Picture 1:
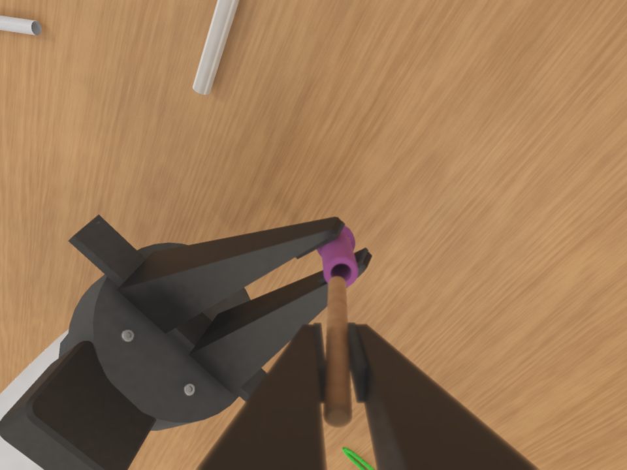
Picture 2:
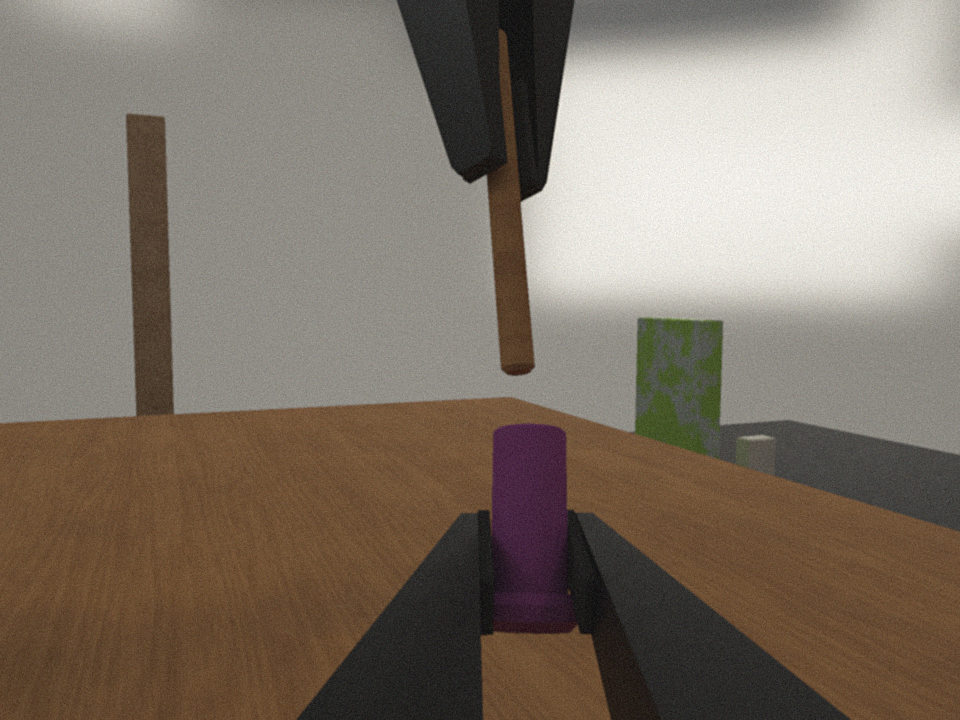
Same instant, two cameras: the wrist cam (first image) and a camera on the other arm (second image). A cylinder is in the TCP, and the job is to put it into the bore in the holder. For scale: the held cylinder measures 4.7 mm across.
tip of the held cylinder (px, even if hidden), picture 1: [337, 283]
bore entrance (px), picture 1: [341, 273]
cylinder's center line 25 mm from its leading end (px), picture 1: [337, 329]
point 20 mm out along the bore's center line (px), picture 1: [347, 307]
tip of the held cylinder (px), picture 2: [518, 372]
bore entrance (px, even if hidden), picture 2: [529, 430]
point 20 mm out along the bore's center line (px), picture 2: [529, 293]
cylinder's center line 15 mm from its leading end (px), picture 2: [510, 271]
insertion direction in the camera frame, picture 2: [-0.02, 0.96, -0.29]
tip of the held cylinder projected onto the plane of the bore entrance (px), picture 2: [518, 429]
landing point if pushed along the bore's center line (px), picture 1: [335, 271]
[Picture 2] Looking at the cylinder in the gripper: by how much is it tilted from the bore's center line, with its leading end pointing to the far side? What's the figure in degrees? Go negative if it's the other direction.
2
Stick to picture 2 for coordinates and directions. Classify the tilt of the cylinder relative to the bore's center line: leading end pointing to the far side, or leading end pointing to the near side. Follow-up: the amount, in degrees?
2° to the far side
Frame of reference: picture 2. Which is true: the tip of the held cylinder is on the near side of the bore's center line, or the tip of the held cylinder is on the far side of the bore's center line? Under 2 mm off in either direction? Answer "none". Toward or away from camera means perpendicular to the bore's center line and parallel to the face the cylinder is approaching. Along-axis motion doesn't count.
none
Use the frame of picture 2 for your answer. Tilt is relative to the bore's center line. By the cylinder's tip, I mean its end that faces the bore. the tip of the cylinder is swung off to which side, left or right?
right
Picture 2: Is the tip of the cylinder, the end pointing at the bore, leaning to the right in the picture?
Yes
